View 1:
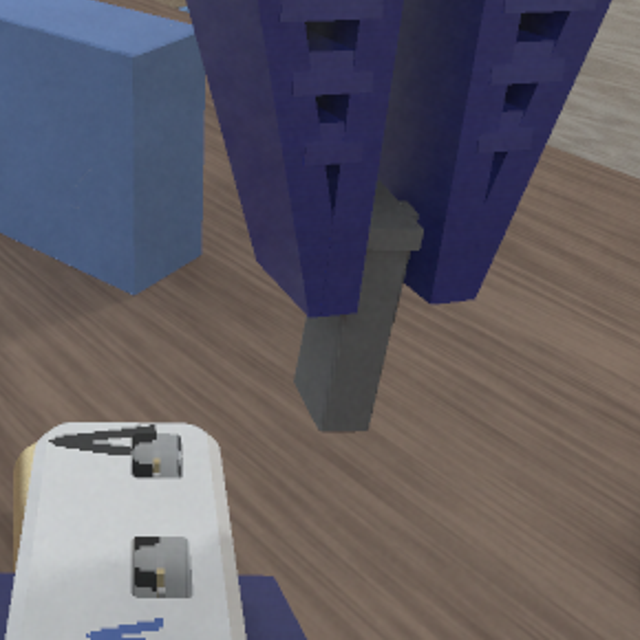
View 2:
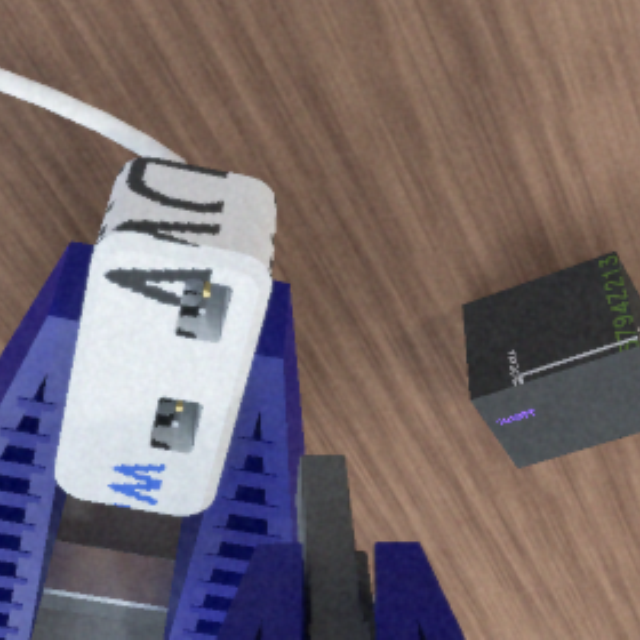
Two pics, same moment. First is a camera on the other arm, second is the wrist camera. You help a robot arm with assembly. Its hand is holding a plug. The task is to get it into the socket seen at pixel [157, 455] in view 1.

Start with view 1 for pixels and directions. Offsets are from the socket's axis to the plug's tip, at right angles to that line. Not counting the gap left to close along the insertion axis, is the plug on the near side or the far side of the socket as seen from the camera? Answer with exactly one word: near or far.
near
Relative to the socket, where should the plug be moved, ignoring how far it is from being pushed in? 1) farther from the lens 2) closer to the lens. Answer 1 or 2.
1
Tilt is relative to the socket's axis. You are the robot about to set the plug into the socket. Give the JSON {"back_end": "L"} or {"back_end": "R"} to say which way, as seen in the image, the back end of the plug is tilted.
{"back_end": "R"}
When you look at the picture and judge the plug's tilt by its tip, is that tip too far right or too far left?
The tip is too far left.
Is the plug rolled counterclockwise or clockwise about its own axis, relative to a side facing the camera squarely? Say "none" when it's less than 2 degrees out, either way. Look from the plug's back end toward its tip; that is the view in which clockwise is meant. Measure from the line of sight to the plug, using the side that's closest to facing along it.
counterclockwise
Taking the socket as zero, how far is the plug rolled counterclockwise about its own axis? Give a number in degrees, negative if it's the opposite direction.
10
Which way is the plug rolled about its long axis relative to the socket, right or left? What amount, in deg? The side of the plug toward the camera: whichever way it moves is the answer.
right, 10 degrees
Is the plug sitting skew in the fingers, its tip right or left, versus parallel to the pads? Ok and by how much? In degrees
left, 4 degrees
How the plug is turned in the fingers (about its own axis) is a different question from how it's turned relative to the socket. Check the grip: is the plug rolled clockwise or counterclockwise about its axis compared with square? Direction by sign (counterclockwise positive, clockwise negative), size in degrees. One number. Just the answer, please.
-5
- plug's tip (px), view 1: (329, 406)
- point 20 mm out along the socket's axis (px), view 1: (159, 282)
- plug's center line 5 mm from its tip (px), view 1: (338, 362)
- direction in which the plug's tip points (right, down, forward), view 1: [-0.11, 0.93, 0.36]
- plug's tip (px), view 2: (320, 476)
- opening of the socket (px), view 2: (203, 311)
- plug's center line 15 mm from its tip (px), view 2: (331, 606)
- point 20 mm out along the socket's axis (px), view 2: (183, 442)
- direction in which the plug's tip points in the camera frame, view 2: [-0.07, -0.57, 0.82]
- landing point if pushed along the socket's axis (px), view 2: (320, 400)
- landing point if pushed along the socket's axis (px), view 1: (322, 513)
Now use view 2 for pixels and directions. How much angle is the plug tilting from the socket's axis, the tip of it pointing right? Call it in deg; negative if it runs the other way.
-5
